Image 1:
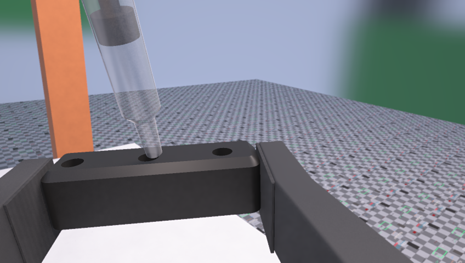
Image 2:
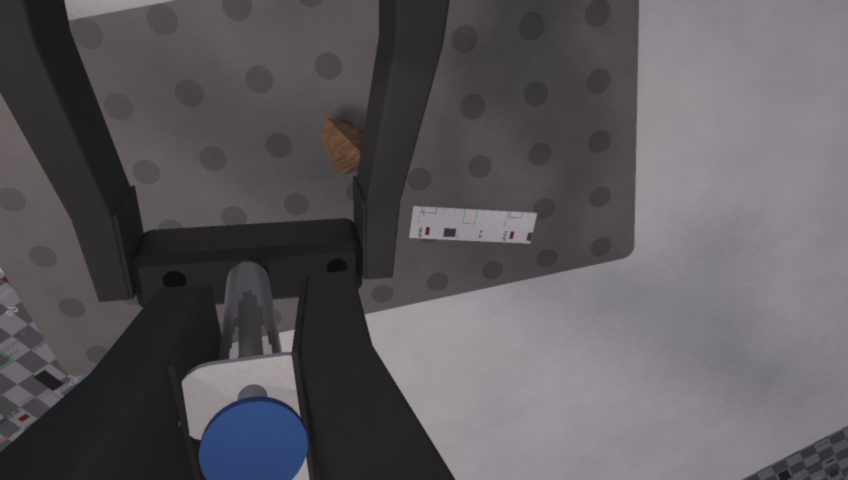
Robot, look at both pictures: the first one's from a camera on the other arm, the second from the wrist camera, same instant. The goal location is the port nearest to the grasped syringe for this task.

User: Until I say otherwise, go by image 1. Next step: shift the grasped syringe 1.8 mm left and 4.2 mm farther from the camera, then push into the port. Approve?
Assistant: Not yet. Swing the grasped syringe's tail end 7° right and 16° farther from the camera, pivoting on its tip. Then make that move, and push it straight in.
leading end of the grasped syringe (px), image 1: [154, 152]
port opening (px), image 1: [148, 157]
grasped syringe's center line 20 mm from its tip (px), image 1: [136, 95]
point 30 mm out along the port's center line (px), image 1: [134, 59]
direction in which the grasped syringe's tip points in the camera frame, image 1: [0.08, 0.80, 0.60]
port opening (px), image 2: [258, 274]
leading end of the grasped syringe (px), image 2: [247, 268]
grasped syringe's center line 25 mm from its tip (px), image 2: [248, 290]
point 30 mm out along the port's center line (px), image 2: [256, 335]
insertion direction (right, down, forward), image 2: [-0.23, -0.46, 0.86]
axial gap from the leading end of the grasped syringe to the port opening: 2.8 mm
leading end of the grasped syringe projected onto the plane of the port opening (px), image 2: [247, 263]
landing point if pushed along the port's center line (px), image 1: [155, 161]
